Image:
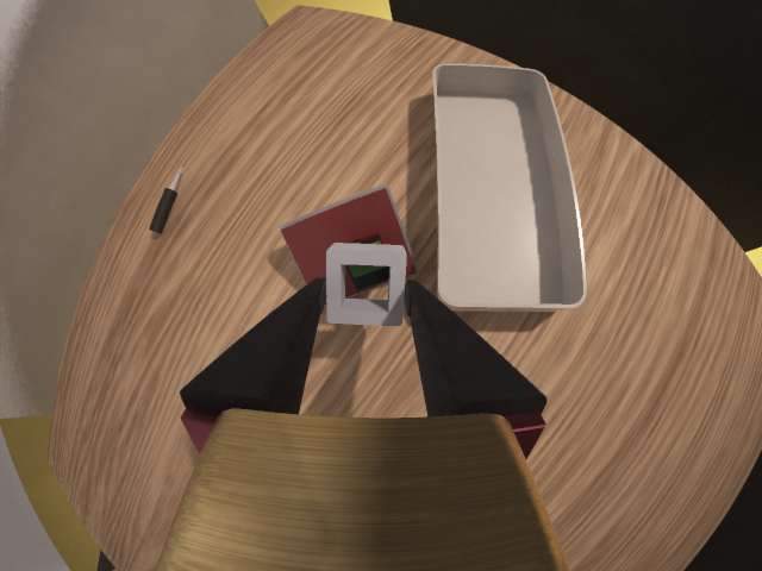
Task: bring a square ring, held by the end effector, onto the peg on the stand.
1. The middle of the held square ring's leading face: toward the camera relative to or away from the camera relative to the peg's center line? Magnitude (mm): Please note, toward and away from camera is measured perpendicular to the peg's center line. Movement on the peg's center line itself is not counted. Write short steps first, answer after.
Leading end at (367, 278), peg at (368, 270)
Gap along the axis ≈ 7.2 mm
Pushed straight on, it lands at (367, 274)
Its miss has a component of 4.3 px away from the camera
Scale that way ≈ 1.5 px/mm
Offset = 4.3 / 1.5 = 2.9 mm
Answer: Away, 2.9 mm
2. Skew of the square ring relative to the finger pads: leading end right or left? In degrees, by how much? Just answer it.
Right, 3 degrees
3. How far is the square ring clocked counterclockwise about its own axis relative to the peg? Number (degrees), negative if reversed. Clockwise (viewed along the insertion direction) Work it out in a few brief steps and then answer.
Across its leading end, its midline runs from (332, 277) to (402, 280)
Matched to the peg, that would run from (334, 290) to (400, 266)
So it's rolled about 23° clockwise
Answer: -23
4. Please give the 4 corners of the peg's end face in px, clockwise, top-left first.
(346, 260), (378, 249), (389, 279), (358, 290)
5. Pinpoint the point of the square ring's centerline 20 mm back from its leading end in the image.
(365, 288)
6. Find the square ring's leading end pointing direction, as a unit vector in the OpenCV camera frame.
[0.00, -0.30, 0.95]
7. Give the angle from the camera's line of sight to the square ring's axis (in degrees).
16 degrees
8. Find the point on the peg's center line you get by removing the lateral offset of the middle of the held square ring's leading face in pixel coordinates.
(368, 274)
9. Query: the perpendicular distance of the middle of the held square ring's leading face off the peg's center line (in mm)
2.9 mm
